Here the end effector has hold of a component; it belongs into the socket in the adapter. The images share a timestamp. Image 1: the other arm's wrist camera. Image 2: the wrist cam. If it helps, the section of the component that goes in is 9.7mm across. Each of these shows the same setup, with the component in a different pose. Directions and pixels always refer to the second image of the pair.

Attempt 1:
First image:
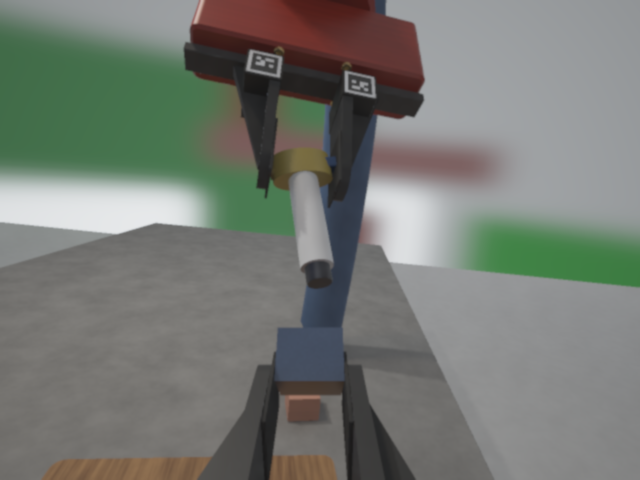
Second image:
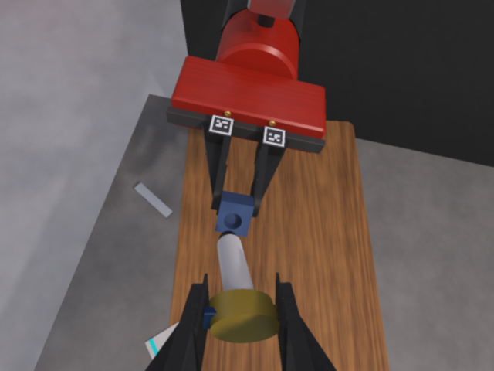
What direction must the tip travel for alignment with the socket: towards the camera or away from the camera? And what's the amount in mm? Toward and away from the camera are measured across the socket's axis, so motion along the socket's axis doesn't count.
away, 1 mm
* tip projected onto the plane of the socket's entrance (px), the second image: (229, 220)

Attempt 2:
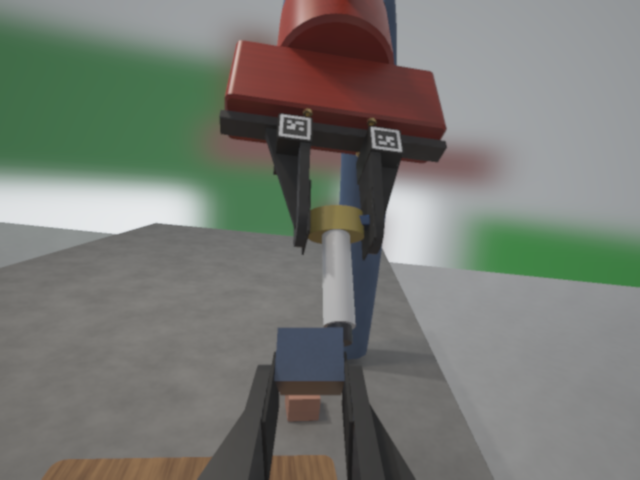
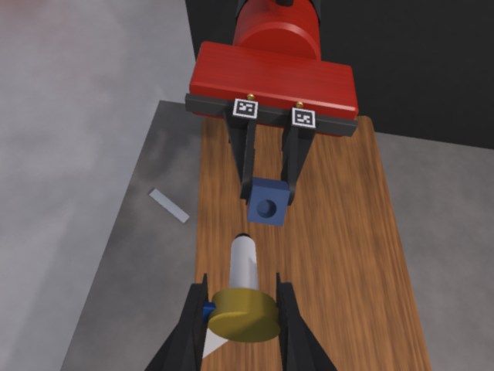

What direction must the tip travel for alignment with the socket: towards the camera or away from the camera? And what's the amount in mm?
towards, 16 mm

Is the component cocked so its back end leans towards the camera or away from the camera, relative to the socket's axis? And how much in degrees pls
away, 0.1 degrees
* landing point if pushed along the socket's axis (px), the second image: (243, 236)

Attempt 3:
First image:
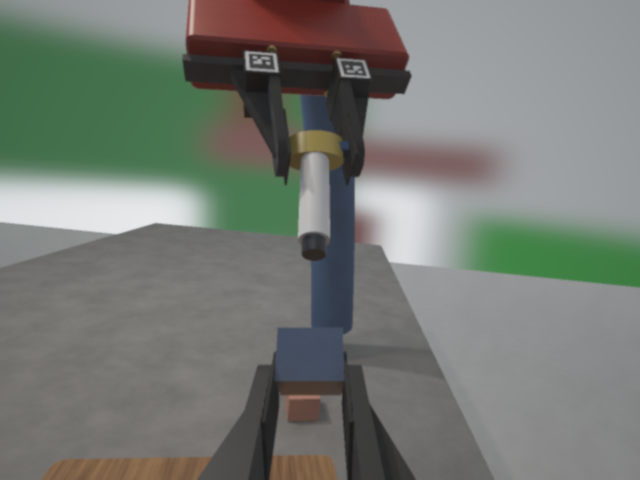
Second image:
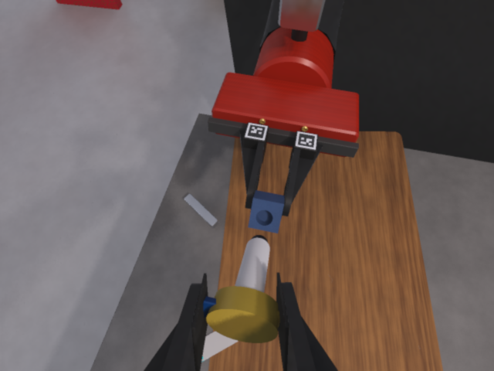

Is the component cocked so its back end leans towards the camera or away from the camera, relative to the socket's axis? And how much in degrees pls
0.0 degrees
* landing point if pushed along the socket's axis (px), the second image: (264, 217)

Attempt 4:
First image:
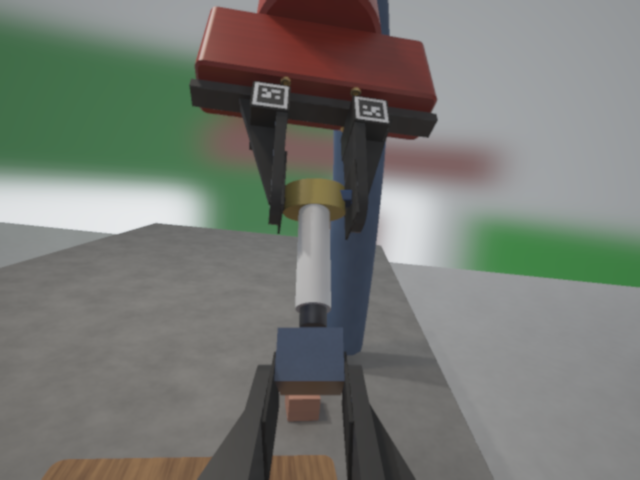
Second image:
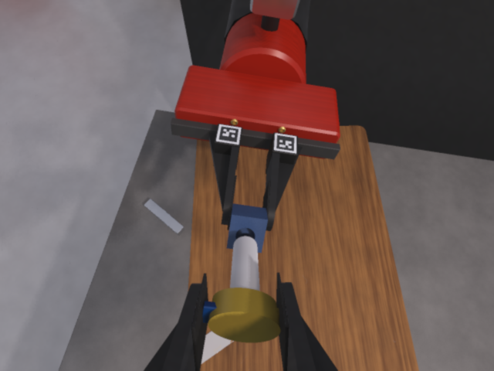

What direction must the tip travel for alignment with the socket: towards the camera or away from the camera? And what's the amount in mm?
0 mm

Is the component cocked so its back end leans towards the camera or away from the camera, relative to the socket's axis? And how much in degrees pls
0.0 degrees
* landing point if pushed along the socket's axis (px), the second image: (245, 236)

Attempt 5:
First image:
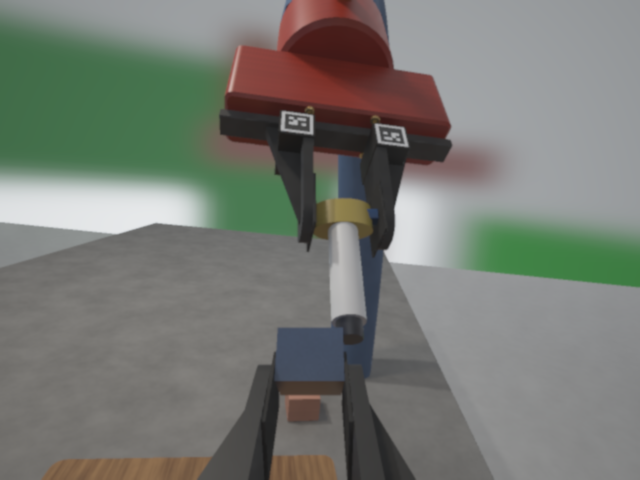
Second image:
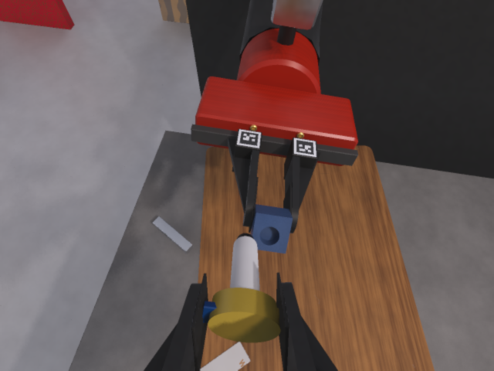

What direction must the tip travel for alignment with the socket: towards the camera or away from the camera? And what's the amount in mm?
towards, 1 mm

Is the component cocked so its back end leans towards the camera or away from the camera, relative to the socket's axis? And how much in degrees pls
away, 5.5 degrees
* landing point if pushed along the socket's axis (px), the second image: (245, 239)

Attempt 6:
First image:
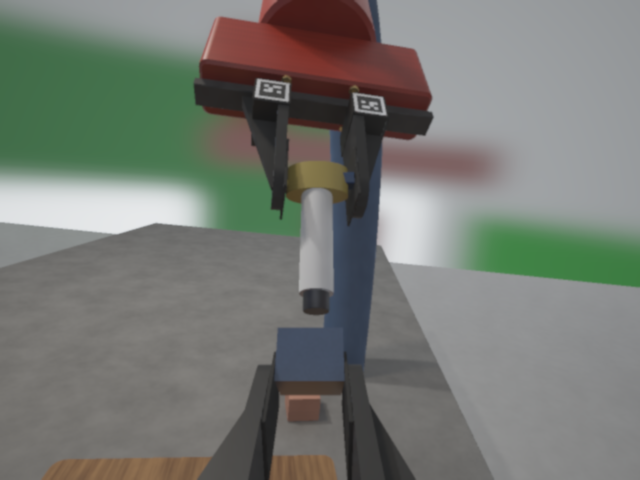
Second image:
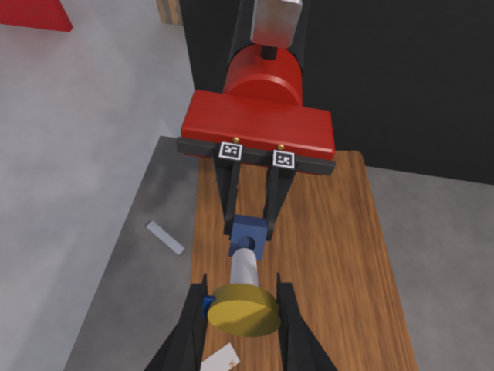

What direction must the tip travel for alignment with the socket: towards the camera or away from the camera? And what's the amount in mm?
towards, 1 mm

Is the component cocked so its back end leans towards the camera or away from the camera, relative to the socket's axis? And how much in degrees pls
towards, 5.8 degrees
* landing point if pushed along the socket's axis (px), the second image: (244, 246)
